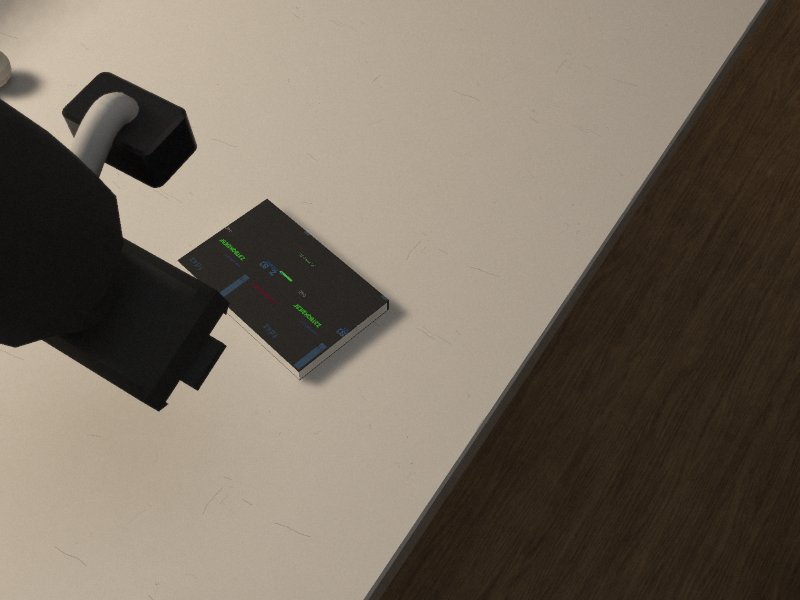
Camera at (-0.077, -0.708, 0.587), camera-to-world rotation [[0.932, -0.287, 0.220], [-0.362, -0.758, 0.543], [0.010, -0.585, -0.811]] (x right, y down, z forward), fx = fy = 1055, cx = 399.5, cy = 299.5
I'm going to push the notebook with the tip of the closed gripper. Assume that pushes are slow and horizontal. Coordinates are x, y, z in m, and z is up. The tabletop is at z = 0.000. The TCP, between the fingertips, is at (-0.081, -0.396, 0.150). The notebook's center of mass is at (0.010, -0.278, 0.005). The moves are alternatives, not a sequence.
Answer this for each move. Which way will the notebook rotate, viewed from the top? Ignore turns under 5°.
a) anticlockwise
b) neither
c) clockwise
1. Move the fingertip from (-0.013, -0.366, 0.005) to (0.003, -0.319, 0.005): a
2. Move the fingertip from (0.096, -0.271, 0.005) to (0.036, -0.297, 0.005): c
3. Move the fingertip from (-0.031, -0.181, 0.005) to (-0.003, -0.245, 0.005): b
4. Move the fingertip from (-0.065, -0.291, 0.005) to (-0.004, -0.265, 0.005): c
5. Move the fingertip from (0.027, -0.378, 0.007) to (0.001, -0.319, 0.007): c
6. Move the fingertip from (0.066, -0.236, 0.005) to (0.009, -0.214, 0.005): a
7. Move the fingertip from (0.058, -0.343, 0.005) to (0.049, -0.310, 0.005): a
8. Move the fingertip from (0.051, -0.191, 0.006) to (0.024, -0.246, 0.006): a
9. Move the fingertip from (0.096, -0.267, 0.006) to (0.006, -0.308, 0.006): c
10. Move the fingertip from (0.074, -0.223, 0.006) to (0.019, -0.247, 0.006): a
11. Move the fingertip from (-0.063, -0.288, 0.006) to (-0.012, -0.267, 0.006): c
